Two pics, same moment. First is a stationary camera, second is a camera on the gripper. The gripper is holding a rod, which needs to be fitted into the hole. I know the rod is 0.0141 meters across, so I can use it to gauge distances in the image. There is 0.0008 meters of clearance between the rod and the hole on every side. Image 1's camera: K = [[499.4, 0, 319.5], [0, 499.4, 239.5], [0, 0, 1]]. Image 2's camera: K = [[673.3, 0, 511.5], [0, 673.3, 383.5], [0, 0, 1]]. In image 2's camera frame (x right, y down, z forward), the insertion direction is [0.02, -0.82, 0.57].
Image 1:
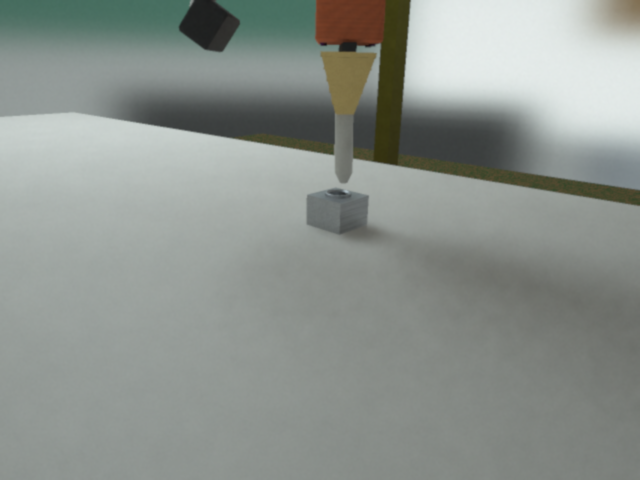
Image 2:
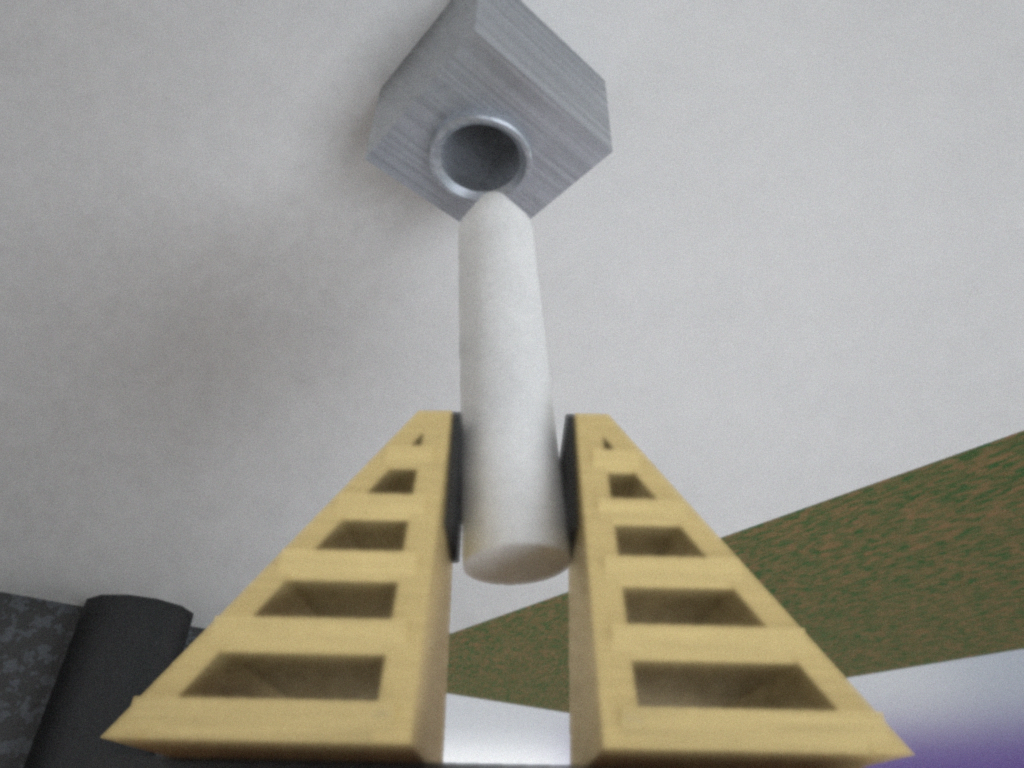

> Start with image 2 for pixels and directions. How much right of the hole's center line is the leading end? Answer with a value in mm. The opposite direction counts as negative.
3

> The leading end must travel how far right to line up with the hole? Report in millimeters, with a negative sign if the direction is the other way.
-3

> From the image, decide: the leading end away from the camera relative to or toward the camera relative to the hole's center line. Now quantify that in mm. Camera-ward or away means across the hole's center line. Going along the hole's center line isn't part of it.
4 mm away

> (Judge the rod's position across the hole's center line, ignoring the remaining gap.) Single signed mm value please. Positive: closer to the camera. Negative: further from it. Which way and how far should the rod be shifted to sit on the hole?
4

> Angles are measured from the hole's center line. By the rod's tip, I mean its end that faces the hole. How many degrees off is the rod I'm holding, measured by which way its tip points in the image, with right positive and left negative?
-4°

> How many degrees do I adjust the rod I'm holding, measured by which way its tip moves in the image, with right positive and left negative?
4°
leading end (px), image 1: (343, 182)
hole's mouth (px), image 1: (338, 192)
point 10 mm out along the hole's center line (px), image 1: (338, 179)
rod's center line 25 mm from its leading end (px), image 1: (343, 150)
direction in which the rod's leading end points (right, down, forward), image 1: [0.00, 0.96, 0.27]
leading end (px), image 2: (493, 204)
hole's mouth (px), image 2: (480, 163)
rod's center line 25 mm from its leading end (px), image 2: (499, 296)
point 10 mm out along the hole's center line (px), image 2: (477, 197)
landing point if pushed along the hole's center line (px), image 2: (494, 180)
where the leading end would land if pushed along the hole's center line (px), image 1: (343, 191)

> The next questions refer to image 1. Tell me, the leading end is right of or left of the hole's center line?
right

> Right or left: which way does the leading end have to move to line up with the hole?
left

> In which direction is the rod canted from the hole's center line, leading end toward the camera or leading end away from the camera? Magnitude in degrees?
4° toward
